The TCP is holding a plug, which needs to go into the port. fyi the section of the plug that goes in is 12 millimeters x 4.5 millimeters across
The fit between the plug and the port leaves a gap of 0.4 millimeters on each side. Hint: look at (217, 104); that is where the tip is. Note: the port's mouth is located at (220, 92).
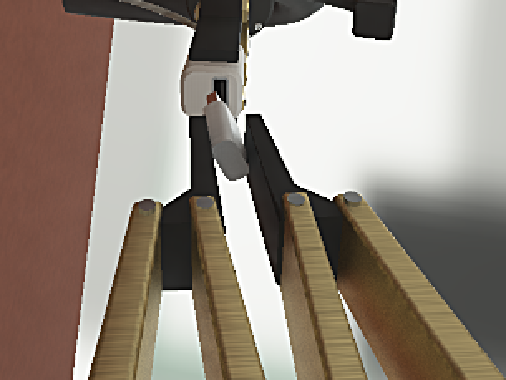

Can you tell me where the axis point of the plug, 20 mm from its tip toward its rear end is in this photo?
(223, 131)
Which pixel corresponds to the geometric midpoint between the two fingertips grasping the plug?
(224, 141)
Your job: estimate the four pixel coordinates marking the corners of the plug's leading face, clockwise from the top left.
(205, 95), (215, 90), (228, 113), (218, 118)
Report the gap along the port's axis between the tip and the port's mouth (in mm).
15.7
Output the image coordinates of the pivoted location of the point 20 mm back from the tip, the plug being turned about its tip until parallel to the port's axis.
(213, 131)
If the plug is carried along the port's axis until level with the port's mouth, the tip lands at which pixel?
(220, 87)
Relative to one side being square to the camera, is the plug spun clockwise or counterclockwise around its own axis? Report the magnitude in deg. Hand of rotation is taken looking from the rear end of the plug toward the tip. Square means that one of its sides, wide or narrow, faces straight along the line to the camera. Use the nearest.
15° counterclockwise
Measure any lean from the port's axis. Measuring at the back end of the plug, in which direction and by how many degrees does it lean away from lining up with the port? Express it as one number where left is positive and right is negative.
-11°
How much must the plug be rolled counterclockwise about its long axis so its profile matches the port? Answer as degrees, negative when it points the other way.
-27
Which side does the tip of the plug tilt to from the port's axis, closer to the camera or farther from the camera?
Farther
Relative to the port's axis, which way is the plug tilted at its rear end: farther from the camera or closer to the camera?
Closer
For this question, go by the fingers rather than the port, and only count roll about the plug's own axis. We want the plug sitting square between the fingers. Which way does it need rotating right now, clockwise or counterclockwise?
It needs rotating clockwise, by 28°.
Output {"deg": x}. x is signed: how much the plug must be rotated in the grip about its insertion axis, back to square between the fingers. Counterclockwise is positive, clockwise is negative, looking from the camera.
{"deg": -28}
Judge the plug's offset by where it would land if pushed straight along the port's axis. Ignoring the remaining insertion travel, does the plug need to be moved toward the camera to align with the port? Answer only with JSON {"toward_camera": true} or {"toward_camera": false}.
{"toward_camera": false}
